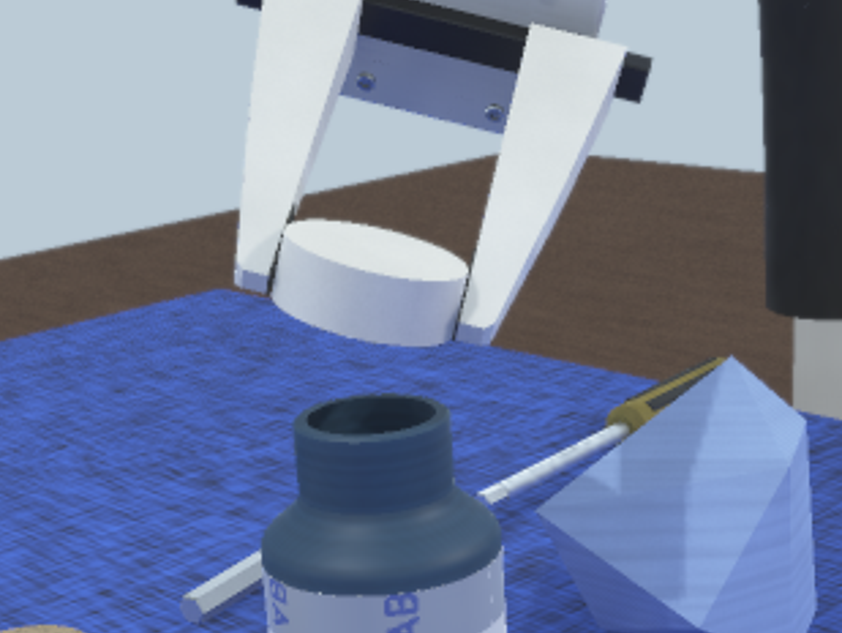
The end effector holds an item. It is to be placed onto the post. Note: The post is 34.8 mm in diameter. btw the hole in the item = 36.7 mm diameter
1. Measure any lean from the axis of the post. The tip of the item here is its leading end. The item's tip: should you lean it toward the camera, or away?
toward
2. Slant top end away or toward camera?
away
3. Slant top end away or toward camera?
away
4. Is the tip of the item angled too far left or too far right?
Too far left
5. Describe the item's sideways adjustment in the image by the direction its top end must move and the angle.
Left, 16°
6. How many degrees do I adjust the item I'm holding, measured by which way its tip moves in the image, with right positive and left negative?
16°
